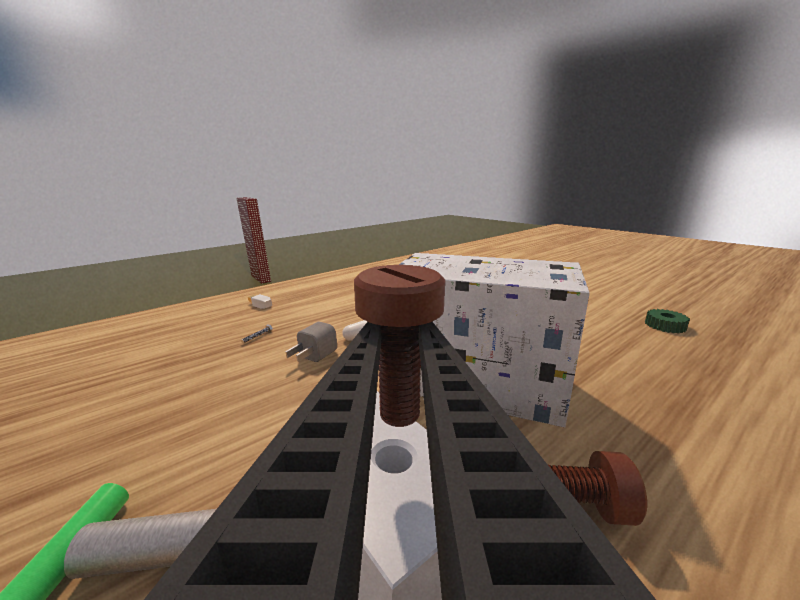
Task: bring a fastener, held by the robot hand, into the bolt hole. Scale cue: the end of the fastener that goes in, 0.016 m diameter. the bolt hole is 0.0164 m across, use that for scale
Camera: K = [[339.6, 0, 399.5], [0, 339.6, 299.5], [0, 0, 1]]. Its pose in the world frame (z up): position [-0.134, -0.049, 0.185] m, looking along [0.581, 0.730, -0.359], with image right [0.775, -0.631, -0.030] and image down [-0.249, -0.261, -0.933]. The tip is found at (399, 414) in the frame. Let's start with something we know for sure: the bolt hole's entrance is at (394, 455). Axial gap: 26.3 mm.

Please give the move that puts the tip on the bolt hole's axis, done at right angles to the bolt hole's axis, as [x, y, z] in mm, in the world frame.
[3.7, 6.5, -0.4]

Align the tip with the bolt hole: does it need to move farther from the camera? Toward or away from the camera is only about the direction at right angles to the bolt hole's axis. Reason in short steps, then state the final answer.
Tip at (399, 414), bolt hole at (394, 455)
Gap along the axis ≈ 26.3 mm
Pushed straight in, it lands at (396, 468)
Its miss has a component of 13.2 px closer to the camera
Scale that way ≈ 1.78 px/mm
Offset = 13.2 / 1.78 = 7.4 mm
Answer: yes

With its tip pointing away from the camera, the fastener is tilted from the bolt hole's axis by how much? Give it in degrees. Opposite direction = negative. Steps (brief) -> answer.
If it were straight, the fastener would be seen about 54° from end-on
It's seen about 51° from end-on
Its tail end leans 54 - 51 = 3° closer to the camera, so its tip points farther from the camera
Answer: 3

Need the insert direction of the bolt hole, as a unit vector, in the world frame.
[-0.10, 0.00, -1.00]

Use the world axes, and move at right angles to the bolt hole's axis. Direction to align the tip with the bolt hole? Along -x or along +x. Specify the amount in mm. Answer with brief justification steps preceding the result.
Move right ≈ -1.4 mm, along [0.75, -0.65, -0.07]
Move farther from the camera ≈ 7.4 mm, along [0.65, 0.76, -0.06]
x: -1.4 × 0.75 + 7.4 × 0.65 = 3.8 mm
Answer: +x, 3.8 mm

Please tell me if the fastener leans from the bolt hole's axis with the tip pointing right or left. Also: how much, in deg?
right, 3°

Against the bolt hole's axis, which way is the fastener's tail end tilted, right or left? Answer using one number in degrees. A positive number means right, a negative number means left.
-3
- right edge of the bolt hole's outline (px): (412, 456)
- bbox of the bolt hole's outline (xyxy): [375, 441, 412, 469]
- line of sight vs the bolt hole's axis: 48°
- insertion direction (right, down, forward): [-0.05, 0.95, 0.30]
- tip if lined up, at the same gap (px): (396, 402)
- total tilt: 4°
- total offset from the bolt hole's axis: 7.5 mm
